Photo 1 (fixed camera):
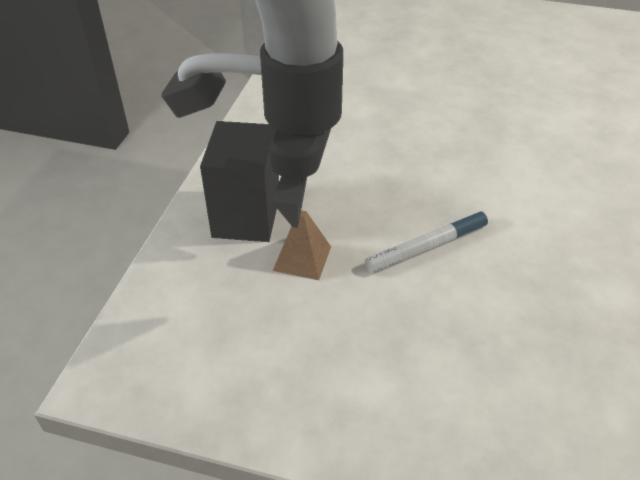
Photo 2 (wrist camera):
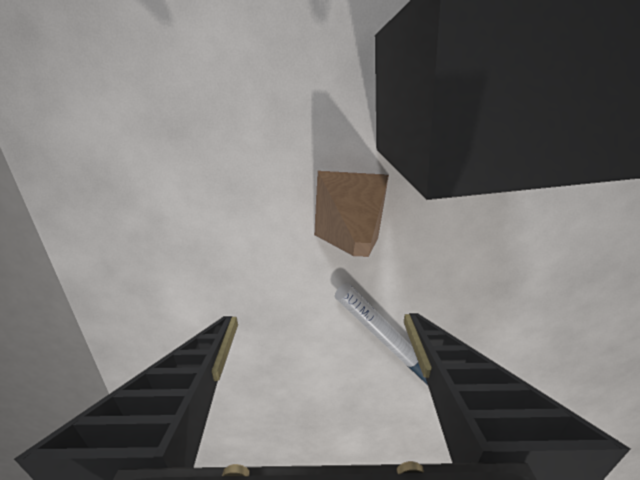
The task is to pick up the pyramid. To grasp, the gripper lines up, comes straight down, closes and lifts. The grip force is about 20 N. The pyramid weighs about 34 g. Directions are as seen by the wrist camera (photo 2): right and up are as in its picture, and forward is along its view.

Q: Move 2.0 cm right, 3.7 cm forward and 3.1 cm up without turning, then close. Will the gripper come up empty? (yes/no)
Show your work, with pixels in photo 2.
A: Open fingertips: (295, 242) and (420, 240)
Their height above the table: 5.5 cm
Way in: clear.
The fingers overlap it by 0.7 cm from their tips.
Width at the pads: 1.2 cm
Once gripped, the pads press on it about 20° from head-on.
Weight: about 34 g
Center of mass: (352, 216), 0.1 cm horizontally from the middle of where it's gripped
The pads can hold that.
Answer: no

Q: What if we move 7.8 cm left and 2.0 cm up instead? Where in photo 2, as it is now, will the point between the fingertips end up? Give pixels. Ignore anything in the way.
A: (125, 269)

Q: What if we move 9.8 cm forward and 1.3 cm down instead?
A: (320, 299)

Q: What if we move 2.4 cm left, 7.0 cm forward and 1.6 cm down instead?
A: (282, 313)

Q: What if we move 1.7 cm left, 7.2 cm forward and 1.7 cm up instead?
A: (294, 262)
